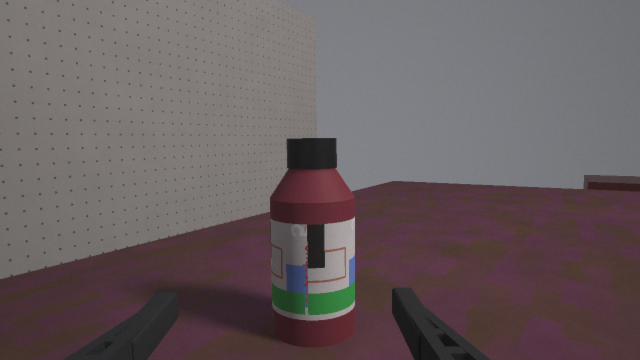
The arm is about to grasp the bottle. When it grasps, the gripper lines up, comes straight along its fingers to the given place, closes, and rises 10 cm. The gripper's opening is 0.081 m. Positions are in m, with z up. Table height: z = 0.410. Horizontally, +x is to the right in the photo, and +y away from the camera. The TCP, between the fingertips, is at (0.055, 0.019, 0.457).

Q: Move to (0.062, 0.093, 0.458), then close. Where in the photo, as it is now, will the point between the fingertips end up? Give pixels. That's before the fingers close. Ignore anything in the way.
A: (308, 249)

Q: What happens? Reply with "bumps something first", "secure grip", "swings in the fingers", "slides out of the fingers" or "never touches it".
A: secure grip
